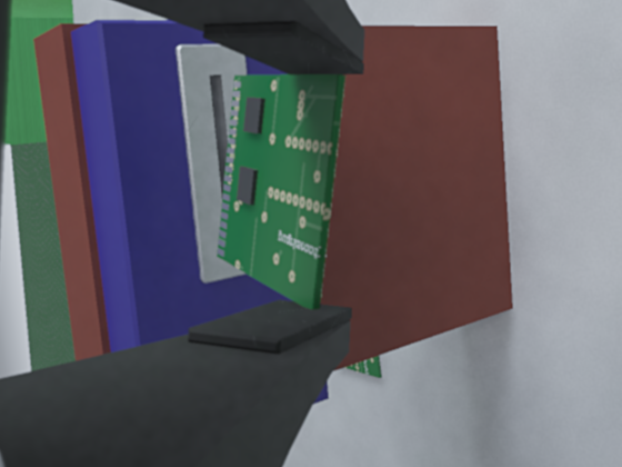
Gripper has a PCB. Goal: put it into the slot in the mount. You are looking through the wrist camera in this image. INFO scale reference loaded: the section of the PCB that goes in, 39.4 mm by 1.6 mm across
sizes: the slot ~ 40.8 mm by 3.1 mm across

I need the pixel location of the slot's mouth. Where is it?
(224, 162)
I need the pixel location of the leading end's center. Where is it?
(228, 167)
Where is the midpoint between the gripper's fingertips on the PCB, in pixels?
(320, 189)
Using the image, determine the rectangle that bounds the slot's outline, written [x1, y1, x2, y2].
[209, 74, 238, 249]
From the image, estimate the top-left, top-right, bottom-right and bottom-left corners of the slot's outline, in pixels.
(209, 74), (221, 74), (238, 247), (227, 249)
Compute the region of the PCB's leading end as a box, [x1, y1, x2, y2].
[216, 75, 240, 255]
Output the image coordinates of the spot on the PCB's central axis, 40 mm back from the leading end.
(320, 192)
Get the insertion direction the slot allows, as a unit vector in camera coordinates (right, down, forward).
[-0.59, -0.05, 0.80]
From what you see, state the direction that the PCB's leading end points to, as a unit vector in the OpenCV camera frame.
[-0.53, -0.13, 0.84]
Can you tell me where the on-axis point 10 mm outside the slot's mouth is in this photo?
(244, 163)
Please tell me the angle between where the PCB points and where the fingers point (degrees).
52.0°
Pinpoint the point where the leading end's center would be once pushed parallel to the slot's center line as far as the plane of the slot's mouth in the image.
(205, 166)
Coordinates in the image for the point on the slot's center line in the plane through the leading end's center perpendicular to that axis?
(247, 163)
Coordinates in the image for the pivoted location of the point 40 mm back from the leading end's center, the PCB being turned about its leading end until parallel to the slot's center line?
(334, 171)
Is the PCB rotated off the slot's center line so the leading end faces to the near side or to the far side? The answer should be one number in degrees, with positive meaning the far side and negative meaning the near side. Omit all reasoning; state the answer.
+3.8
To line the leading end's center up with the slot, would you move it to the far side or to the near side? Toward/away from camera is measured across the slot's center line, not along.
far side
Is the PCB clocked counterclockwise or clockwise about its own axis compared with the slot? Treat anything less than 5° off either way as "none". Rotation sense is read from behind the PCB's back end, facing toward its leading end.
clockwise
